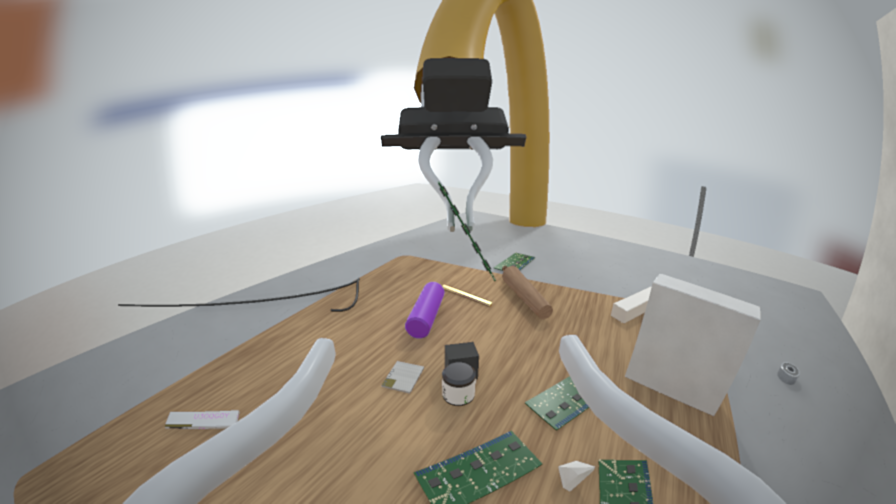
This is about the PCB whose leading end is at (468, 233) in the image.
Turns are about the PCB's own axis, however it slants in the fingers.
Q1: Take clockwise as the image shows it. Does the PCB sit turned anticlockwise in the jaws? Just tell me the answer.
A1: Yes

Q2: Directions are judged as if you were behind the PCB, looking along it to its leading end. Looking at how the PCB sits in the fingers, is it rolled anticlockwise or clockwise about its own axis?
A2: Clockwise
